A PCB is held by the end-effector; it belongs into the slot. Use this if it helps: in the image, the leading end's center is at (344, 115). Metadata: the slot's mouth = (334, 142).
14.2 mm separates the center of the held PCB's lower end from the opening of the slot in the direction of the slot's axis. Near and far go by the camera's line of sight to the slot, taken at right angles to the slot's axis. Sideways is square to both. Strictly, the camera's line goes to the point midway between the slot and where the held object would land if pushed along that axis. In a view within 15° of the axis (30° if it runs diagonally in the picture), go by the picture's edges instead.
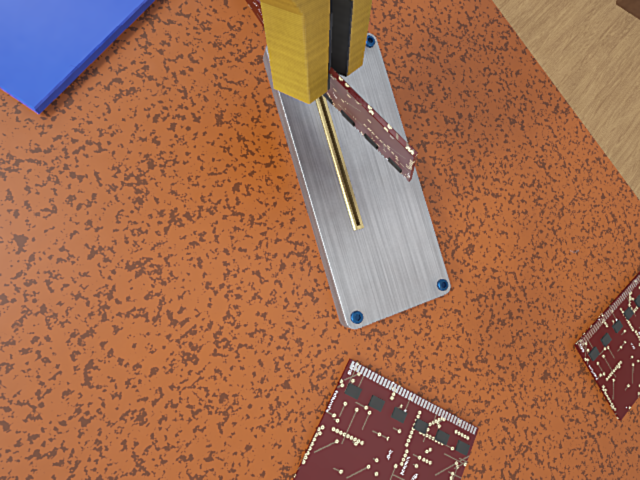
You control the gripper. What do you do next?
Swing the PCB's back end 17° to the right and 27° away from the viewer, pivoting on its leading end. Turn it 27° clockwise, as seen from its back end. Shift the PCB 5 mm to the right and 6 mm toward the viewer. Then guide it straight in.
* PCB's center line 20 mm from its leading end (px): (337, 100)
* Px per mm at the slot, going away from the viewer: 1.8
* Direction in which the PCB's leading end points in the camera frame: [0.22, -0.03, 0.98]
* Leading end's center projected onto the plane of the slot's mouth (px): (334, 128)
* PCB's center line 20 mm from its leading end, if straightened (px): (363, 93)
